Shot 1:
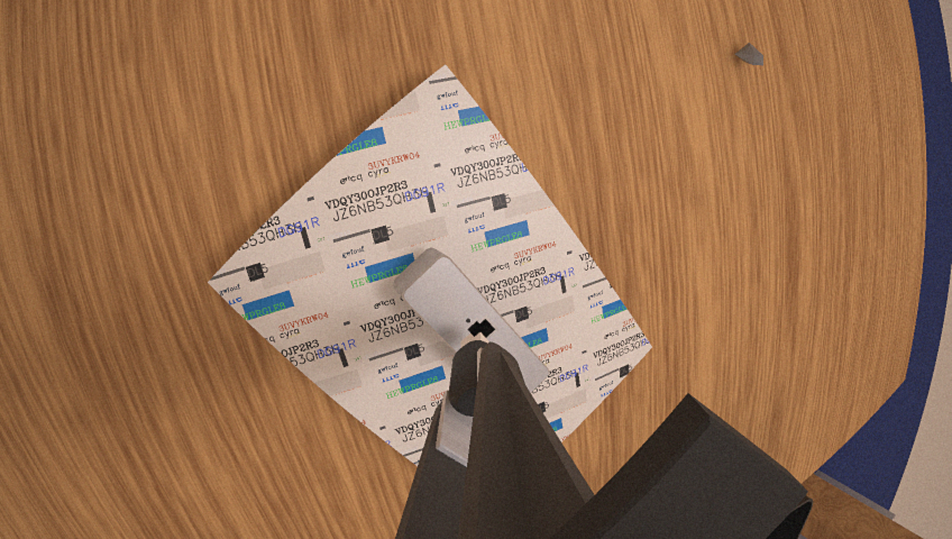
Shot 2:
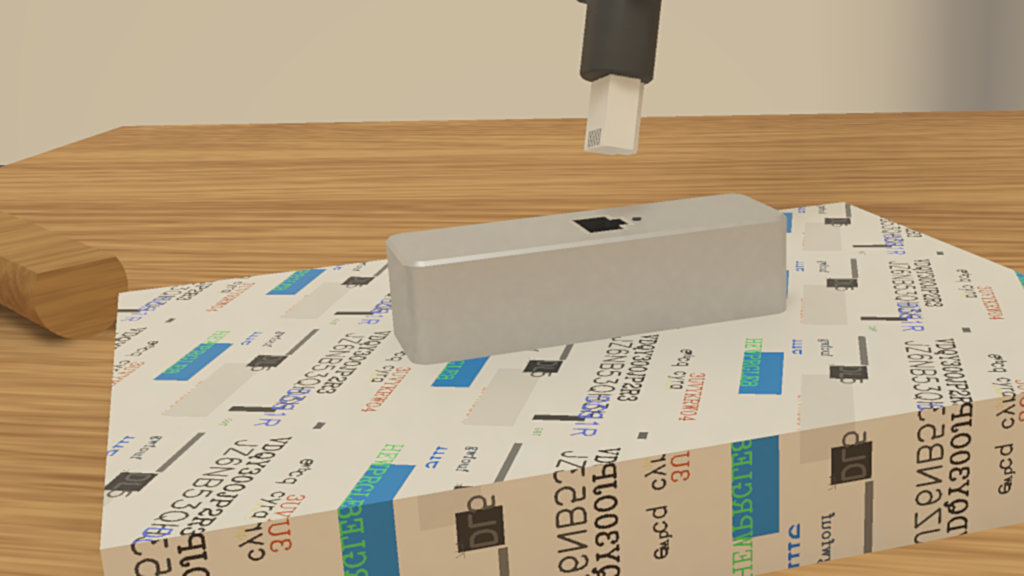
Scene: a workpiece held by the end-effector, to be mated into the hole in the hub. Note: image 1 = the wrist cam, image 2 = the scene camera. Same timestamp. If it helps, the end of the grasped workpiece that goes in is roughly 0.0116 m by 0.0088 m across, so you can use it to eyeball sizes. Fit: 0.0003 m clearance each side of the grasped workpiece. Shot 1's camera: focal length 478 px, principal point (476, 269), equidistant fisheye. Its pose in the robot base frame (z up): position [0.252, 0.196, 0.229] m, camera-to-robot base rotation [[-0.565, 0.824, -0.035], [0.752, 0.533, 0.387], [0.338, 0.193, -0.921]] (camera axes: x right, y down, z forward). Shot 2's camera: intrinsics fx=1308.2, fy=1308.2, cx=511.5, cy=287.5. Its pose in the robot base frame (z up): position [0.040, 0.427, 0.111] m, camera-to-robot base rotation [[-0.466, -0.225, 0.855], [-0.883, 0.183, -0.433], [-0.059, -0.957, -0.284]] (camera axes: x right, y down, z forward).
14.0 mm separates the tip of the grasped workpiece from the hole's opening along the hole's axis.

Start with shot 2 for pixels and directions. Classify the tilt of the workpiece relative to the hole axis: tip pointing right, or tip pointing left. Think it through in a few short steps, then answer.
Tip at (608, 151)
30 mm back along its center line: (623, 8)
If it were straight, that would be at (602, 4)
The difference has a component of 21.5 px right
At about 4.88 px/mm, that's 21.5 / 4.88 = 4.4 mm
Its rear end leans asin(4.4 / 30) = 8° that way, so its tip points left
Final answer: left

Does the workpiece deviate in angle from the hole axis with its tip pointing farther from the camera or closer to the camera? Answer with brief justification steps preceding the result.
If it were straight, the workpiece would be seen about 79° from end-on
It's seen about 97° from end-on
Its rear end leans 97 - 79 = 18° farther from the camera, so its tip points closer to the camera
Final answer: closer

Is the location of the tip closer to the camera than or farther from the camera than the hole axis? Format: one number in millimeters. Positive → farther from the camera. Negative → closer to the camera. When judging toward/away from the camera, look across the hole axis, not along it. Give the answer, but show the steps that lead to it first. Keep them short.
Shot 2: tip at (608, 151), hole at (597, 224)
Shot 1: tip at (474, 346), hole at (480, 333)
Let g be the gap along the axis, d the offset away from shot 2's camera, and s the offset to the right in shot 2
s ≈ 2.8 mm
In shot 2 it looks 15.3 mm out along the axis: 0.97 g + 0.24 d = 15.3
In shot 1 it looks 5.4 mm across the axis (down is positive): 0.92 d - 0.38 s = 5.4
Solving: g = 14.0 mm, d = 7.0 mm
Final answer: 7.0

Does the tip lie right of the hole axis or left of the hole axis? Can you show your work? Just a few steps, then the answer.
Tip at (608, 151), hole at (597, 224)
Gap along the axis ≈ 14.0 mm
Pushed straight in, it lands at (610, 216)
Its miss has a component of 13.3 px right
Scale that way ≈ 4.79 px/mm
Offset = 13.3 / 4.79 = 2.8 mm
Final answer: right

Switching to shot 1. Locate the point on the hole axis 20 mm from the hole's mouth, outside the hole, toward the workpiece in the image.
(497, 349)

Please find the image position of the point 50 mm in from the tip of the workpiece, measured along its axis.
(474, 401)

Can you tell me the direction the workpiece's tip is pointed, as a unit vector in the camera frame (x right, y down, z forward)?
[0.00, -0.18, 0.98]

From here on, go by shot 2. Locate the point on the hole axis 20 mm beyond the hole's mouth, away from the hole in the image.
(593, 128)

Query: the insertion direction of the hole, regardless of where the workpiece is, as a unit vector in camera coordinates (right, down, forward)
[0.06, 0.96, 0.28]

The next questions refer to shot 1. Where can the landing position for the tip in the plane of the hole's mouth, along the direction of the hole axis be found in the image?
(463, 335)
